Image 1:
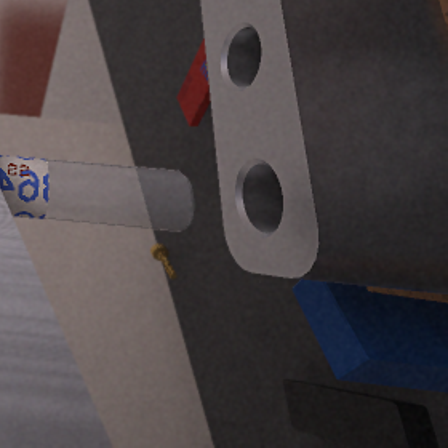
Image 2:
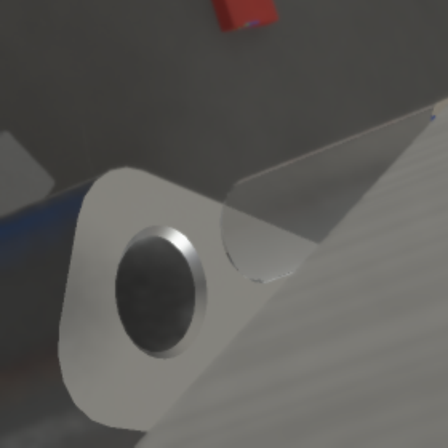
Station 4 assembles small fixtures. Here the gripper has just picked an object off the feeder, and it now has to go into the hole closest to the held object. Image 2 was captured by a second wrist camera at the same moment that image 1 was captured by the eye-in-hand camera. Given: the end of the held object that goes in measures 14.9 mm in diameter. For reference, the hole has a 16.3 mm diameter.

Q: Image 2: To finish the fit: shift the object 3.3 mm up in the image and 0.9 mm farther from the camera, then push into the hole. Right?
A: Not yet. That move goes the wrong way. Move the object 3.3 mm down in the image and 0.9 mm farther from the camera. Then slide it straight in.
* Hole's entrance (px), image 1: [257, 197]
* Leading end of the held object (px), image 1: [181, 200]
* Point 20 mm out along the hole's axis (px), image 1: [173, 189]
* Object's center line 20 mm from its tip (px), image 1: [99, 193]
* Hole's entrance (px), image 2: [163, 289]
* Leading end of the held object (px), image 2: [251, 231]
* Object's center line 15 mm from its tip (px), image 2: [339, 198]
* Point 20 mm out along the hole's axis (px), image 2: [277, 246]
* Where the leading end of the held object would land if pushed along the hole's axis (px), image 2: [154, 268]
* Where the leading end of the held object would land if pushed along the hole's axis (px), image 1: [252, 207]
